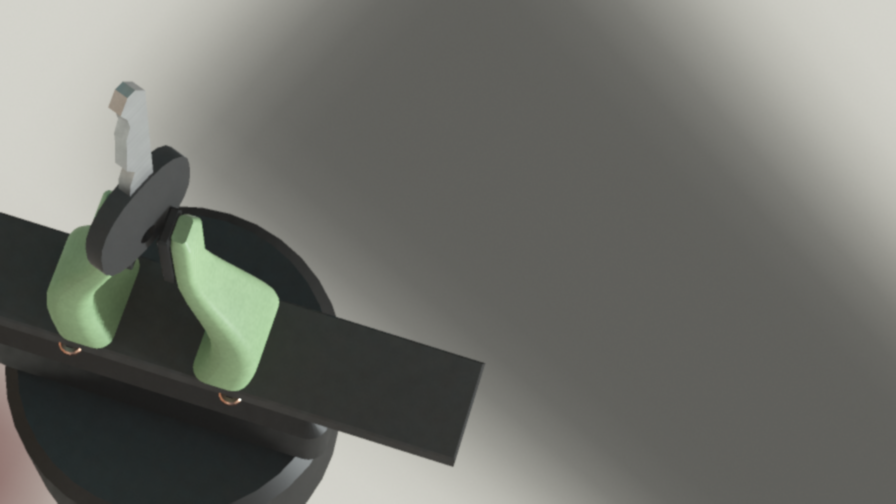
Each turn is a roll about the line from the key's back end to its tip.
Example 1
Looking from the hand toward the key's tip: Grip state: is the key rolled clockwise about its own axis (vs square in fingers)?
no
